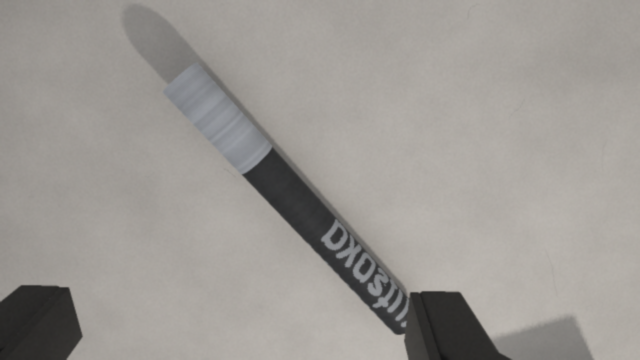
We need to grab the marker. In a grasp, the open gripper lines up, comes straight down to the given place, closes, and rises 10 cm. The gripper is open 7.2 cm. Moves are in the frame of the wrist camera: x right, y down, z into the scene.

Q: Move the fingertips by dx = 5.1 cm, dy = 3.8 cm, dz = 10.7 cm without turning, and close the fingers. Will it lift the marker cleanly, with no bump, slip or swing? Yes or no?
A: No

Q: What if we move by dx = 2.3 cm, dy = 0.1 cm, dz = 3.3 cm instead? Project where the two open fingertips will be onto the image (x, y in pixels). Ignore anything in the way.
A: [219, 278] and [461, 282]

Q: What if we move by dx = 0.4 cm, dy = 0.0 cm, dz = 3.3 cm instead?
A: [155, 276] and [396, 280]

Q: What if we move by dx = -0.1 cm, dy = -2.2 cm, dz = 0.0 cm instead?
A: [73, 211] and [401, 216]
